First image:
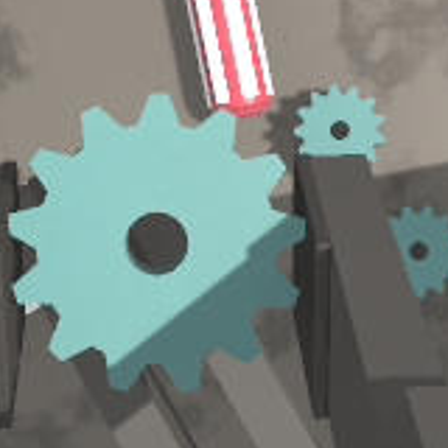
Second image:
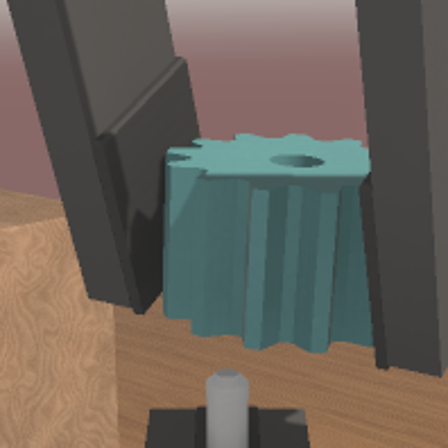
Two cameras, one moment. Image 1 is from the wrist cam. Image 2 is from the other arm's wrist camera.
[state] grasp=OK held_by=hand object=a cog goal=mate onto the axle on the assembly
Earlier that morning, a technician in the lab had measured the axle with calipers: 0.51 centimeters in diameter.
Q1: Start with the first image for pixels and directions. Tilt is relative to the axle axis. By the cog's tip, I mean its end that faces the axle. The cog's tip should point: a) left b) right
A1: b

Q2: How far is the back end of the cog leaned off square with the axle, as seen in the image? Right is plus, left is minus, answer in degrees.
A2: 3°

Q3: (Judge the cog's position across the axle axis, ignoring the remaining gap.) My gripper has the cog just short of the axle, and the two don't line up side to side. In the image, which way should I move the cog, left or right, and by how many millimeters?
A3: Left, 8 mm

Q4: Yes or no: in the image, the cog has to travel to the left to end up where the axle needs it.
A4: Yes

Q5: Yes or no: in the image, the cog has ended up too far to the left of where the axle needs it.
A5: No
